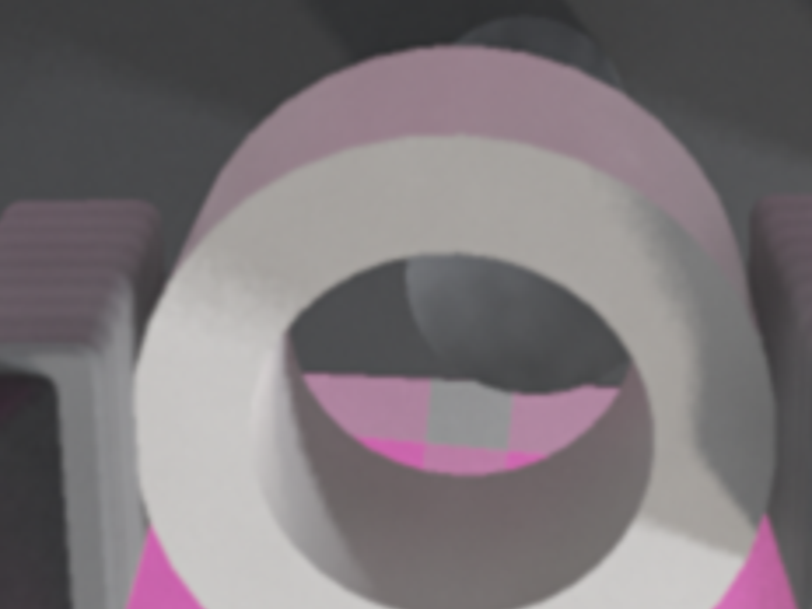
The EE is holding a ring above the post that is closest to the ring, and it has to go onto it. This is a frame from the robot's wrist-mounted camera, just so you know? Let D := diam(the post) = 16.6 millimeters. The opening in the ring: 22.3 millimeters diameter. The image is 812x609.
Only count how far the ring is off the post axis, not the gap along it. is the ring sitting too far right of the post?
no

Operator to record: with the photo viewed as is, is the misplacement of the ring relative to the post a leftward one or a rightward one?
Leftward

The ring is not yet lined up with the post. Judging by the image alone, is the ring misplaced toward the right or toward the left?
Toward the left

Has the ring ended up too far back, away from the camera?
Yes

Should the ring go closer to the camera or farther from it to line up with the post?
Closer
